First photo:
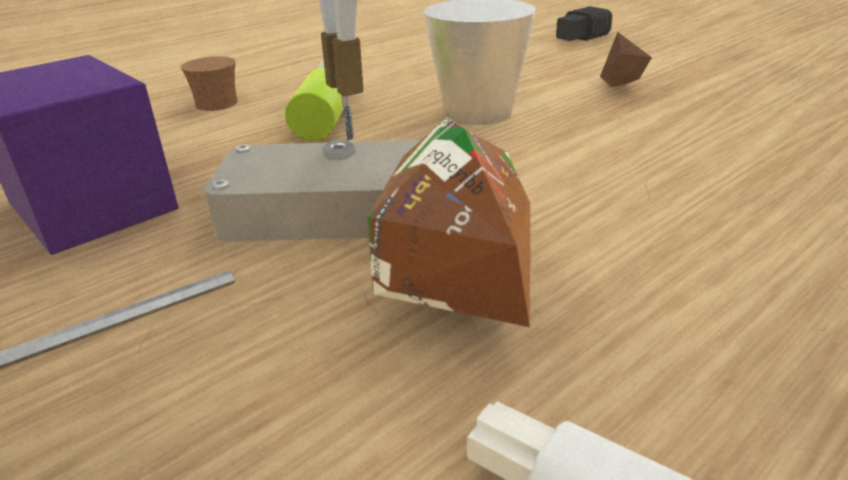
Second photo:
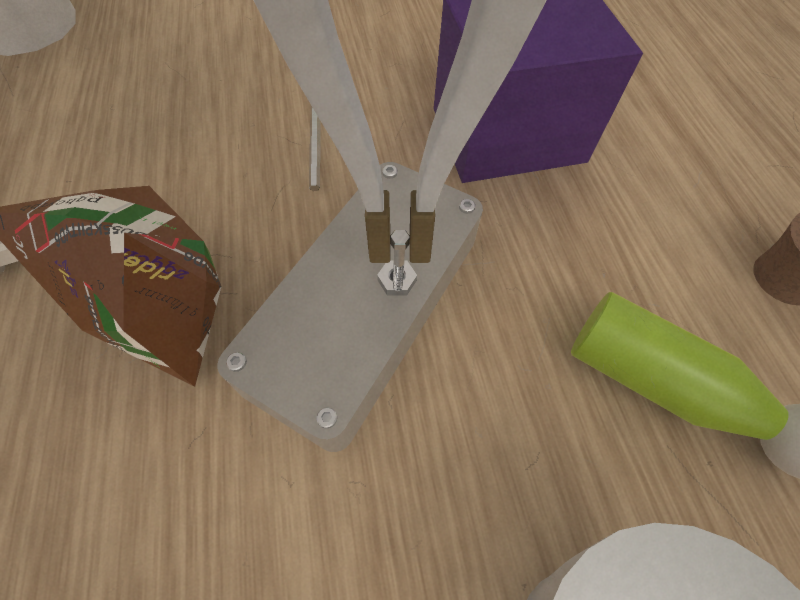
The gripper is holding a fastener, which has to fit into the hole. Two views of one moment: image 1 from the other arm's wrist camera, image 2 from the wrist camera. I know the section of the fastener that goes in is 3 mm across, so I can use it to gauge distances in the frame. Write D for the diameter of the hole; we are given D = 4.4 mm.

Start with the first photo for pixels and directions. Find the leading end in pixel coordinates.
(350, 139)
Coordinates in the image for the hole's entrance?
(338, 145)
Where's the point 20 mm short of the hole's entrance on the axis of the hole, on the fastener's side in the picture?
(332, 92)
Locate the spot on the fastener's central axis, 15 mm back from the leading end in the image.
(345, 99)
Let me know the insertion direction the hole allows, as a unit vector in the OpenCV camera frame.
[0.03, 0.85, 0.52]
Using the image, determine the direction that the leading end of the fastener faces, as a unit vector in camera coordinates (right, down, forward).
[0.05, 0.86, 0.51]
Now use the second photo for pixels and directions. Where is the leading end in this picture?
(397, 287)
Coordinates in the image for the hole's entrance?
(397, 274)
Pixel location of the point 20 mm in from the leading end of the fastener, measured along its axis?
(399, 247)
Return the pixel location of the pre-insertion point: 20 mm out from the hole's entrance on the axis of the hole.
(397, 235)
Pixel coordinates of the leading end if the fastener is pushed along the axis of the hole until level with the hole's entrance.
(397, 289)
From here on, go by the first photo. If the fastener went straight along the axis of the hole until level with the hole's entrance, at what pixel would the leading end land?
(350, 142)
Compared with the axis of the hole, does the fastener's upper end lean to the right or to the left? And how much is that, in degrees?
Left, 1°
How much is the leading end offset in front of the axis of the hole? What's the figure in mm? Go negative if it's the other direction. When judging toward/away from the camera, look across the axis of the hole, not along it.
-2
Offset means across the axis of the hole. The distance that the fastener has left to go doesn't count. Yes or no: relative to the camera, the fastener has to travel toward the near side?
Yes
